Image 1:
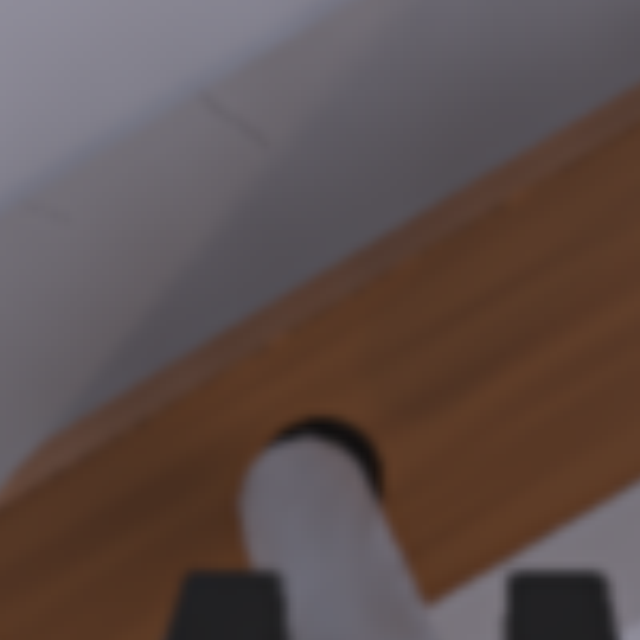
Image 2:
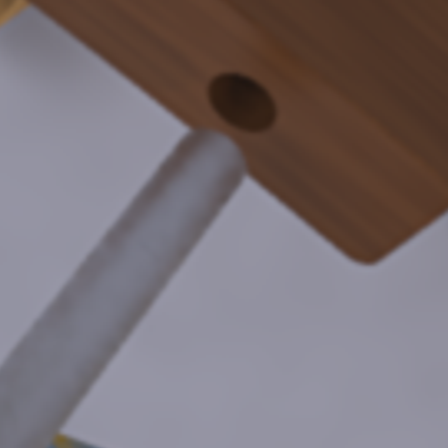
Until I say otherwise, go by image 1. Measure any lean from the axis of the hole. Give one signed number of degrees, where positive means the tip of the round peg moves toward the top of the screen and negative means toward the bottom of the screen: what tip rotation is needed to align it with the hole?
-2.1
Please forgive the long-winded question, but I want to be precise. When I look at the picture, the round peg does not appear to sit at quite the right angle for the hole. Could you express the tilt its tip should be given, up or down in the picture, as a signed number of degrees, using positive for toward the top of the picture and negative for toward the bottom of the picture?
-2.1°
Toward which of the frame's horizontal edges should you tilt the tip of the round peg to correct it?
Toward the bottom edge
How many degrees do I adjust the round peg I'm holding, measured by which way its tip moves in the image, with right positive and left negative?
4.8°
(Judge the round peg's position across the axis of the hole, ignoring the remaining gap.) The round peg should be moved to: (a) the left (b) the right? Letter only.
b
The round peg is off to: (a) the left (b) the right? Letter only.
a
